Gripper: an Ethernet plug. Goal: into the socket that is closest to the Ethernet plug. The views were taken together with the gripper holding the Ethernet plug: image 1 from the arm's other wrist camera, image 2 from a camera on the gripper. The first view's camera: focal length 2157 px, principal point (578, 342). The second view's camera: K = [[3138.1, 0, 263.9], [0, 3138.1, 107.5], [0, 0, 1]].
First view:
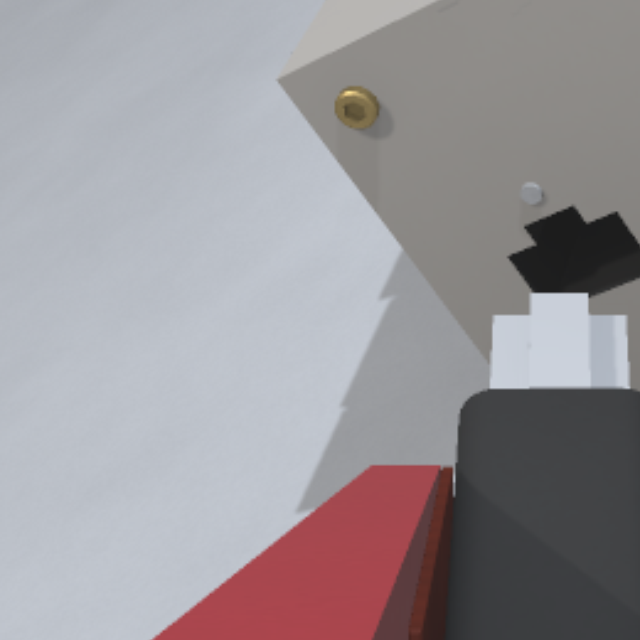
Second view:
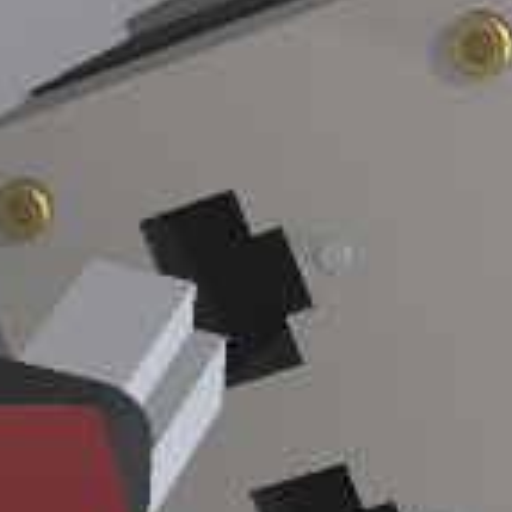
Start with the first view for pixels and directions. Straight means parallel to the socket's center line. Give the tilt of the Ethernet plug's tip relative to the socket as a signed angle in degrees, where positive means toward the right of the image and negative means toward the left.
-10.9°

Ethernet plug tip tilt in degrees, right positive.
-10.9

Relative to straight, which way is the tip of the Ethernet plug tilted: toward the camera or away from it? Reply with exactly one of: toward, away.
away

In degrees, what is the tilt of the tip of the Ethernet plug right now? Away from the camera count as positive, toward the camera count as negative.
+7.6°

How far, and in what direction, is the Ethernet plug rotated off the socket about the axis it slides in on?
32.4 degrees clockwise

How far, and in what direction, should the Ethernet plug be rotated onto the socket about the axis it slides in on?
32.4 degrees counterclockwise

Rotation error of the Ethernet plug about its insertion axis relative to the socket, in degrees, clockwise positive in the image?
+32.4
